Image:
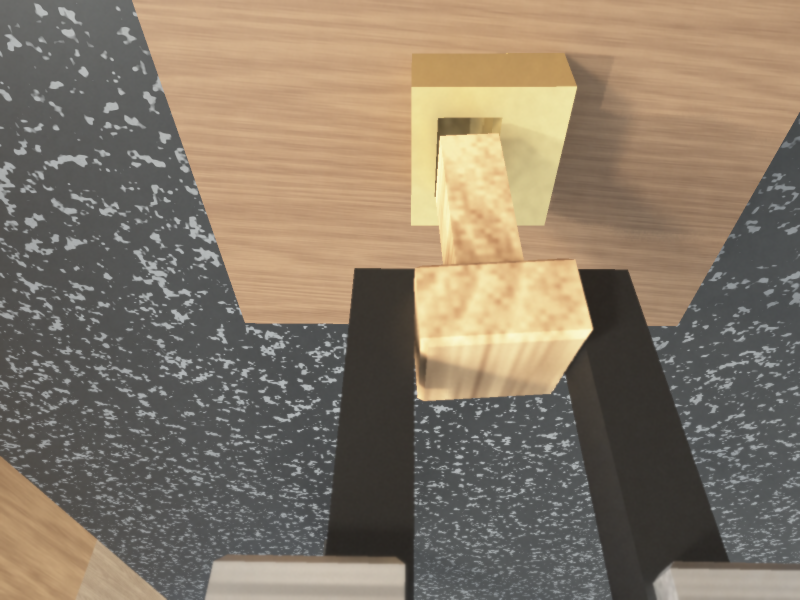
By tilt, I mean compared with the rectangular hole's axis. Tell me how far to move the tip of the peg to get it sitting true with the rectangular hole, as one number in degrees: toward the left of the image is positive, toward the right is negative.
-2°
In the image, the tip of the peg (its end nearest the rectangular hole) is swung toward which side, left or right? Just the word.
left
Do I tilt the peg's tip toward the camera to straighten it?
No.
